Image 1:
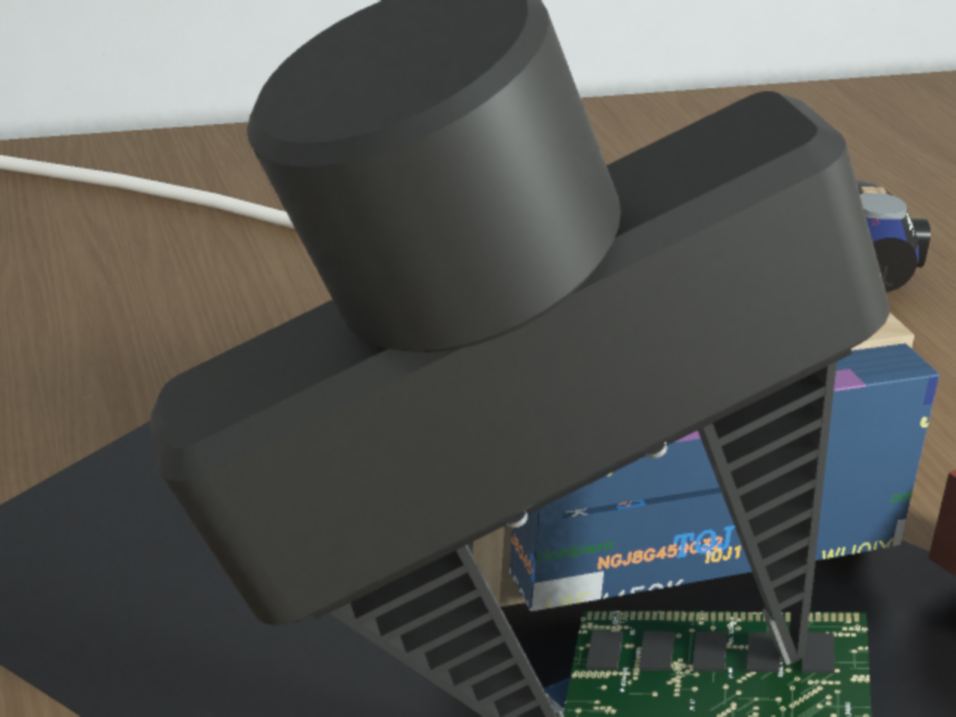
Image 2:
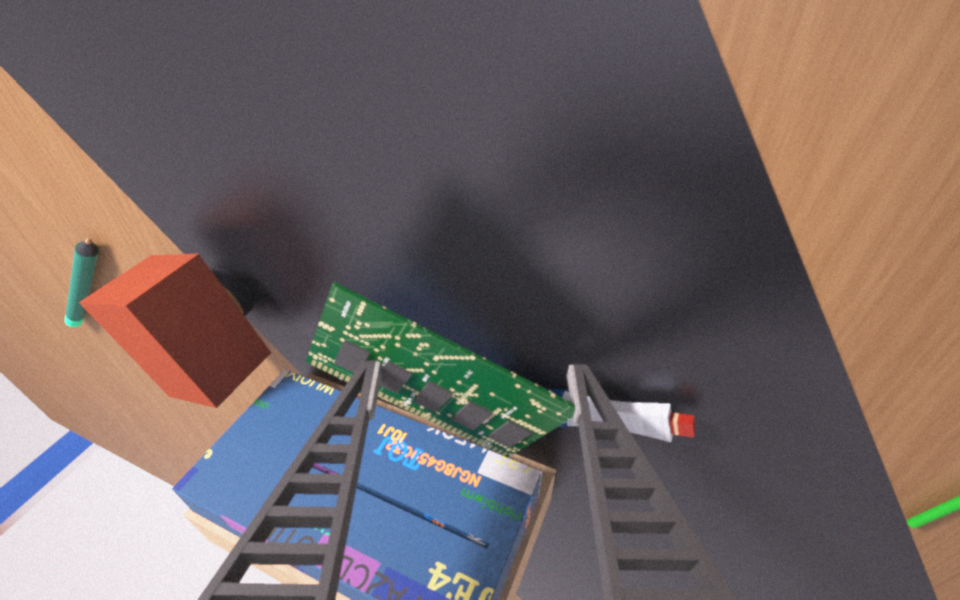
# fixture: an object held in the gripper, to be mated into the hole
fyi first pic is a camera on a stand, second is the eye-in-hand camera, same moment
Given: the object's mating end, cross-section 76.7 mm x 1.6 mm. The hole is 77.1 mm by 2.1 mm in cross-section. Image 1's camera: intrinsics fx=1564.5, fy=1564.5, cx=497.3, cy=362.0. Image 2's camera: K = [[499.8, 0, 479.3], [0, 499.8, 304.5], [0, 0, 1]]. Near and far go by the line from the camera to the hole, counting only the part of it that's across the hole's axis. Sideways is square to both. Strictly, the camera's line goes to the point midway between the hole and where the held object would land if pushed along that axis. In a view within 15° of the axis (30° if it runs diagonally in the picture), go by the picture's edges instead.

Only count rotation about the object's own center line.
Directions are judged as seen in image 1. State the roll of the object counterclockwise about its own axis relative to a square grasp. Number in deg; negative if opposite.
-16

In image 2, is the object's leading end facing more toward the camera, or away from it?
Away

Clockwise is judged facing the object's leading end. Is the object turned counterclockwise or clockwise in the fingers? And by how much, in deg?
16 degrees counterclockwise
